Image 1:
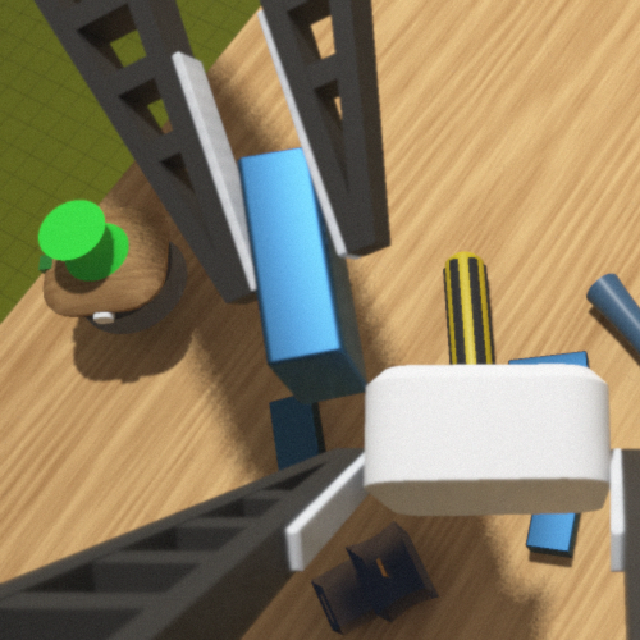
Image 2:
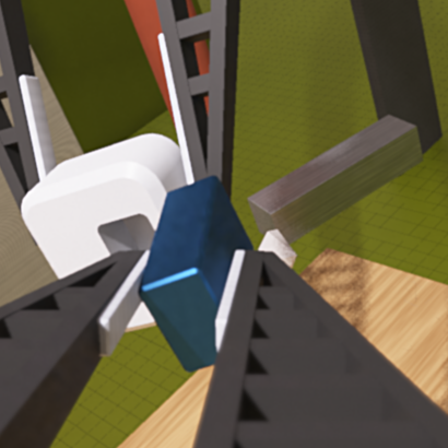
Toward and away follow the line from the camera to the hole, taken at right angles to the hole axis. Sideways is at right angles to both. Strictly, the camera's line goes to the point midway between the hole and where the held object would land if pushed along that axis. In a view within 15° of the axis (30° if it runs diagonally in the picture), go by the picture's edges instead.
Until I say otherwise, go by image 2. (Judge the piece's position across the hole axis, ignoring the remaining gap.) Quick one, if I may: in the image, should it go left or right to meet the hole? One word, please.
left
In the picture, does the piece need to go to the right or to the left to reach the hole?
It needs to go to the left.
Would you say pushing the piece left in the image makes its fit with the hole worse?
No
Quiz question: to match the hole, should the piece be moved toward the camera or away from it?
Away from it
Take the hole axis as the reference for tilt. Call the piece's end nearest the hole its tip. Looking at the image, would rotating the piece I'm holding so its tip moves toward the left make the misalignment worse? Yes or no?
Yes
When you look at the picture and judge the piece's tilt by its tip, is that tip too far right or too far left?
The tip is too far left.
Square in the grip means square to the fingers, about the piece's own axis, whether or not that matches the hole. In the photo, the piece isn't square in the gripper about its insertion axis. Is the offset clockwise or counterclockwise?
Counterclockwise
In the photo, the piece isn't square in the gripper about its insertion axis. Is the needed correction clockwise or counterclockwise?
Clockwise
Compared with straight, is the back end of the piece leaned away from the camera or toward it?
Toward the camera
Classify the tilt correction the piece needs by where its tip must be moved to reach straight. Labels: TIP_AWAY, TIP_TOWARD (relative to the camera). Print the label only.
TIP_TOWARD
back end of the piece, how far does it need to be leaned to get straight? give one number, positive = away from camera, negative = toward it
+6.7°
